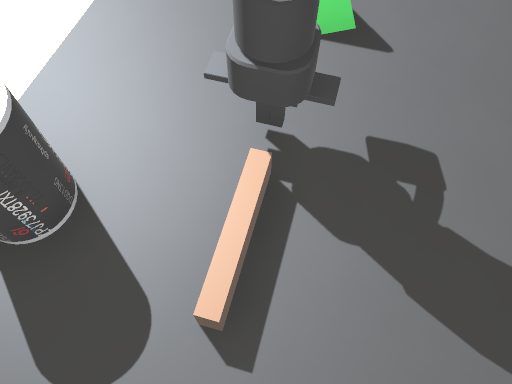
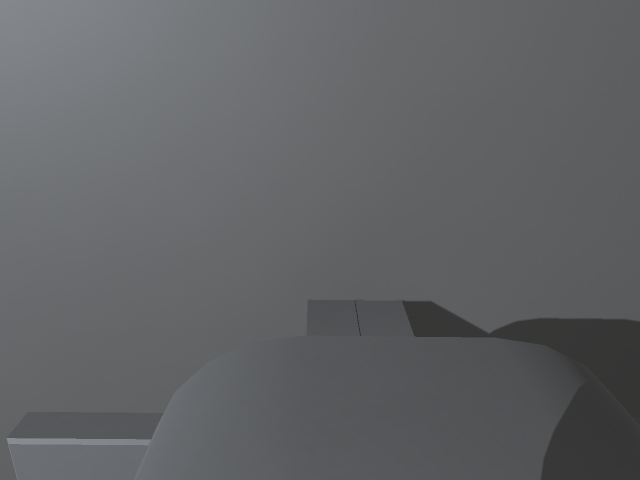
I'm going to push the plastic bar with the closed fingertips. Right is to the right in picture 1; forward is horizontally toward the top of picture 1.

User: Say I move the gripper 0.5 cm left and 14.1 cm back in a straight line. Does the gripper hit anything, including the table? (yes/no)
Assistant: yes
